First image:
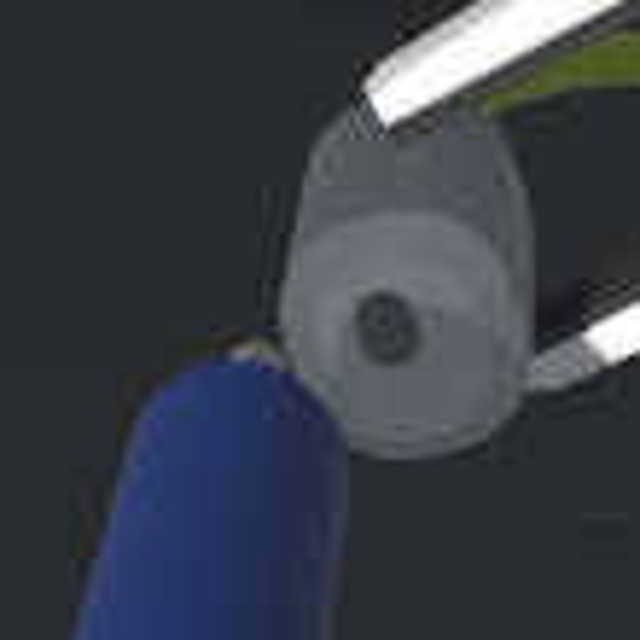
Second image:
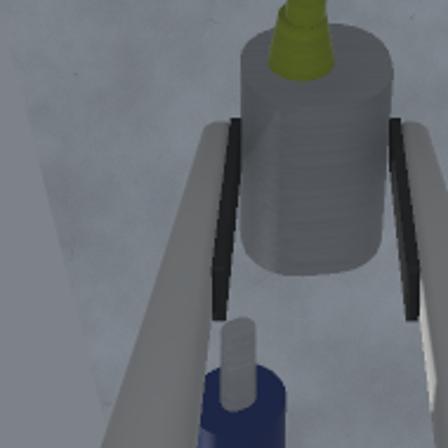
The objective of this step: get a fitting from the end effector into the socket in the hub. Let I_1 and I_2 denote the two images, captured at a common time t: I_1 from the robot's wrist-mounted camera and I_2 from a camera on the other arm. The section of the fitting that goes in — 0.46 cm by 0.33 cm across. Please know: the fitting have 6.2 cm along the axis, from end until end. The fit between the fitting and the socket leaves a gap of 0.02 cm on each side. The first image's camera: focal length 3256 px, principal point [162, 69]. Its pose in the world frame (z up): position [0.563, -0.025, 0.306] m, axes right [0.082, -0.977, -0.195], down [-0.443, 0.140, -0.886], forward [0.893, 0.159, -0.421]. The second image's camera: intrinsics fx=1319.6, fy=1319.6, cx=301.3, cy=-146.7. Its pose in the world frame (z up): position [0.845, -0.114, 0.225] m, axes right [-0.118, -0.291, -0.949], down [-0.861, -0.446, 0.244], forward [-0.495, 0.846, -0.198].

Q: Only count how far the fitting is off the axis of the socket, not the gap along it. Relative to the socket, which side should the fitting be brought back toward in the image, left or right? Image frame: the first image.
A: Right

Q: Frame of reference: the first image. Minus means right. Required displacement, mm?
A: -6.8 mm

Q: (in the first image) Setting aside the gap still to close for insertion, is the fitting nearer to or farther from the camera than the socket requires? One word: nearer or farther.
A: nearer

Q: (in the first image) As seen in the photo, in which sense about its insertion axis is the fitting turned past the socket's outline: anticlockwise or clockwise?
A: clockwise

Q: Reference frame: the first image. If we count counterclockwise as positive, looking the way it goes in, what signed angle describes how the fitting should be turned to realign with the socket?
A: 19°
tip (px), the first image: [258, 377]
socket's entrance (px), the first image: [387, 329]
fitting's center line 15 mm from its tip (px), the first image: [234, 495]
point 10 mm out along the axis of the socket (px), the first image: [379, 396]
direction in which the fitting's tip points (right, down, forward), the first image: [0.11, -0.30, 0.95]
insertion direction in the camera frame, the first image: [0.11, -0.30, 0.95]
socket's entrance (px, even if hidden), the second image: [295, 241]
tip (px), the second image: [238, 328]
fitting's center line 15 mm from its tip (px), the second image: [238, 412]
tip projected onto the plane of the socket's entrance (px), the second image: [238, 217]
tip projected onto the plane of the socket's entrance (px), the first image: [283, 259]

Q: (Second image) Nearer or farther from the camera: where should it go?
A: nearer

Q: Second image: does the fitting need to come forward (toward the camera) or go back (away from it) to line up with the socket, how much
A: forward, 3.7 mm

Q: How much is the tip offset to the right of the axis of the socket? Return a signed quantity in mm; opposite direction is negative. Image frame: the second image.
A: -6.6
